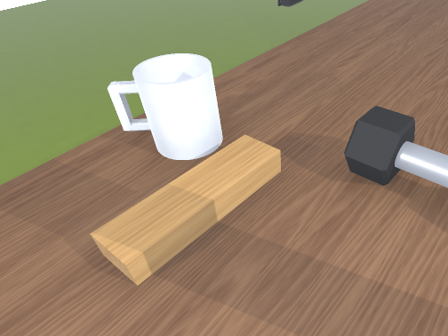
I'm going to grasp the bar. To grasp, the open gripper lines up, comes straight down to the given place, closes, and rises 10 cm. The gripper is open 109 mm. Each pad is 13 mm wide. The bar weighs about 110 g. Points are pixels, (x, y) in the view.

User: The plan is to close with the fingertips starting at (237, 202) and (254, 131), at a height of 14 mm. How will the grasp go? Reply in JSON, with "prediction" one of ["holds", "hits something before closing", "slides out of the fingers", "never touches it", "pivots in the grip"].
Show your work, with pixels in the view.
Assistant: Way in: clear.
The fingers overlap it by 11 mm from their tips.
They meet a corner or a slope.
That's too steep for friction to hold.
Answer: {"prediction": "slides out of the fingers"}
